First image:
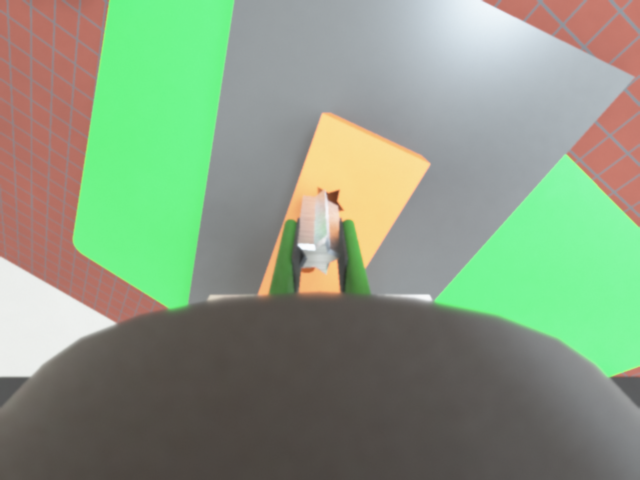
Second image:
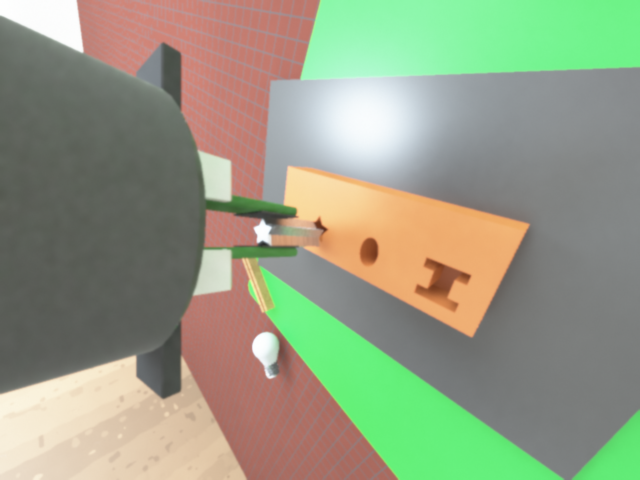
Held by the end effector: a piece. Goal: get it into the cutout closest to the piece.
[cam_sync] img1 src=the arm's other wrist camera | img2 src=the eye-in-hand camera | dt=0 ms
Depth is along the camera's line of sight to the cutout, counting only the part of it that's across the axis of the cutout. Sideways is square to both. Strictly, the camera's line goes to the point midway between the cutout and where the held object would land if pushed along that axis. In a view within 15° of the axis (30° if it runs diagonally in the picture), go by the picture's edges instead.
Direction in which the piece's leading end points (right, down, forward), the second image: [0.60, 0.00, 0.80]
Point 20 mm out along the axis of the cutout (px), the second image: (294, 233)
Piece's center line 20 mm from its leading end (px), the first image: (318, 226)
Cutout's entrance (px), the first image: (327, 203)
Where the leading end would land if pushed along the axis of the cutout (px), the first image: (320, 202)
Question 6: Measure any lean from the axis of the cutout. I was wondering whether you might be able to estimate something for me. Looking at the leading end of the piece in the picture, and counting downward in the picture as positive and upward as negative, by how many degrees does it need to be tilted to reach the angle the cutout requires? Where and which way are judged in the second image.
-9.8°
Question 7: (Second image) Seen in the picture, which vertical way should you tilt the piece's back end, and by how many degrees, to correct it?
Down, 9.8°
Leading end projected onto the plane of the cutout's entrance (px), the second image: (318, 234)
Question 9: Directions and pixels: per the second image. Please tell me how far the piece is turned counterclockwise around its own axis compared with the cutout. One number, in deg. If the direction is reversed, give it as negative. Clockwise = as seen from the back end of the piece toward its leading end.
21.4
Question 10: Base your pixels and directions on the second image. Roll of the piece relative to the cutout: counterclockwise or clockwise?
Counterclockwise
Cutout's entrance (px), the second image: (317, 229)
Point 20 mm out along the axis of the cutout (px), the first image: (319, 218)
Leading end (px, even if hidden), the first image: (318, 204)
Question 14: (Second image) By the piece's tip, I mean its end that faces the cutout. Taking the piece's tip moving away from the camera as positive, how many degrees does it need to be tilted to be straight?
-7.5°
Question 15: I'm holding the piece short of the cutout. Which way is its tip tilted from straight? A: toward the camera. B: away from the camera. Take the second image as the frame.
B
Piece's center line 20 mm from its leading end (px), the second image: (292, 233)
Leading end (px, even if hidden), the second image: (313, 235)
